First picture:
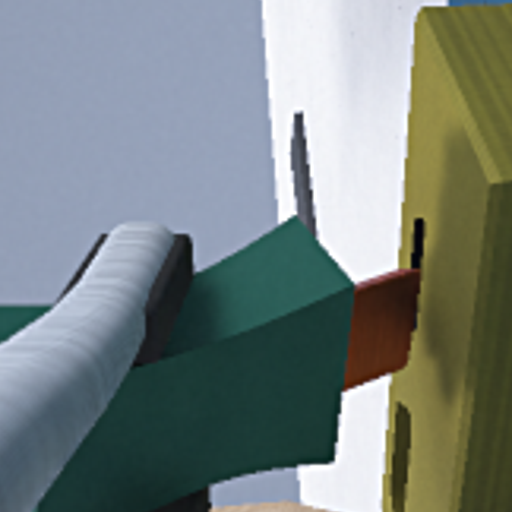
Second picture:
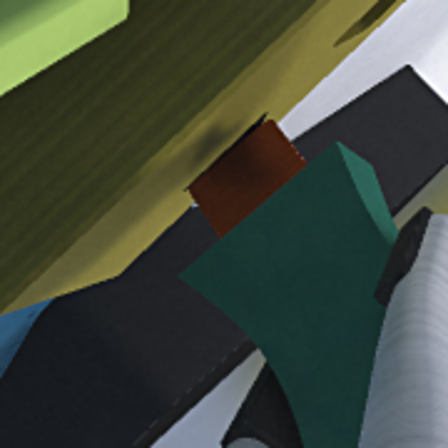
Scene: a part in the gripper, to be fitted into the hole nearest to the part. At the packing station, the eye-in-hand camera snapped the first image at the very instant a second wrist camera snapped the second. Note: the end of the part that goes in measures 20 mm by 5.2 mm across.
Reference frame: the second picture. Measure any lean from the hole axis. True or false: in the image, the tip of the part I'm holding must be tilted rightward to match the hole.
False
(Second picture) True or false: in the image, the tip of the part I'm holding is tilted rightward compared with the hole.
True
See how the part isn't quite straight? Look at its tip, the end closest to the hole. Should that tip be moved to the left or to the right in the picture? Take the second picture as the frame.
Left
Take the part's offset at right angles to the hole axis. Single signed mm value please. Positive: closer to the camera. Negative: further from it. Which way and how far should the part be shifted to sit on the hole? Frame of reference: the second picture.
-7.8
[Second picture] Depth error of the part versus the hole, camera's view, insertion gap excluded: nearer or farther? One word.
nearer
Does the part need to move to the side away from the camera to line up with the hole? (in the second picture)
Yes
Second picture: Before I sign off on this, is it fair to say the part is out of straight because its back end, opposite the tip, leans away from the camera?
No
